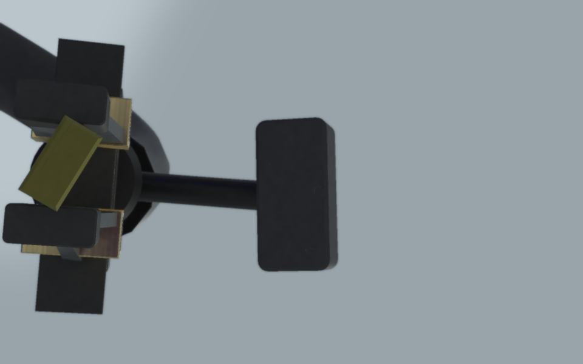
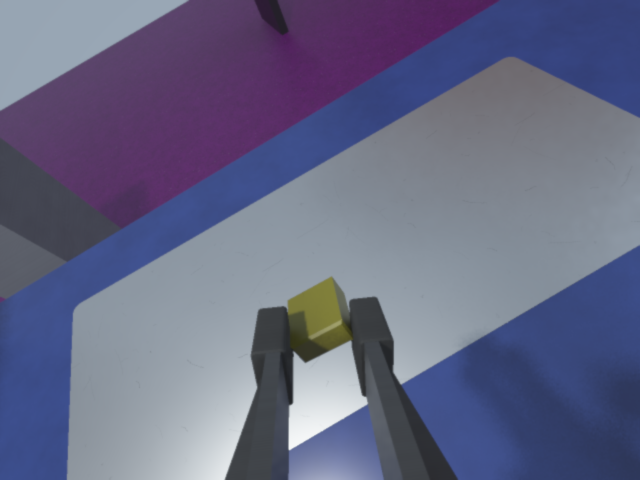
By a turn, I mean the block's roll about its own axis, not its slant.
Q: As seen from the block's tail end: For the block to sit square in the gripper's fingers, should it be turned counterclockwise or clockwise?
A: clockwise

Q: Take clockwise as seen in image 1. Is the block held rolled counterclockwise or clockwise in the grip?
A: clockwise

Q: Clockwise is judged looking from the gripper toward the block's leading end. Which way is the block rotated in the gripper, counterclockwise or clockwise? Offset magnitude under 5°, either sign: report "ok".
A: counterclockwise
